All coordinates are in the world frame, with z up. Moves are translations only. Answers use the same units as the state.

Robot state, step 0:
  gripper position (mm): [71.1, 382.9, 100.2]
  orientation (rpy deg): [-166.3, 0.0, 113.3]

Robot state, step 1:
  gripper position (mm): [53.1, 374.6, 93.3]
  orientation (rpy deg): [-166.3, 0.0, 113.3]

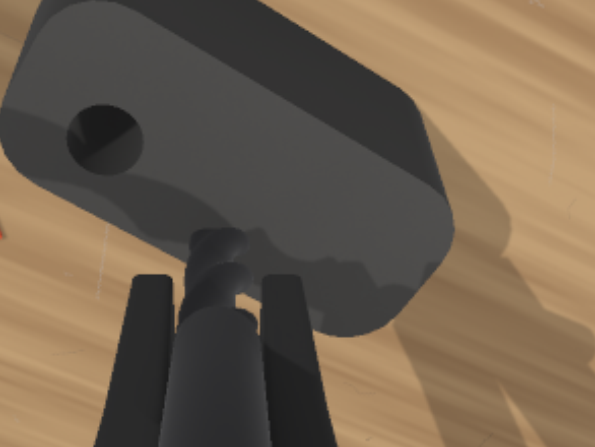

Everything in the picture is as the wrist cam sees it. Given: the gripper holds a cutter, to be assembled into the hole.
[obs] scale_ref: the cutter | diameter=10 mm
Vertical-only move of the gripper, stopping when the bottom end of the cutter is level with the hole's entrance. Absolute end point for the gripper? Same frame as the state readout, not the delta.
[53.1, 374.6, 92.4]
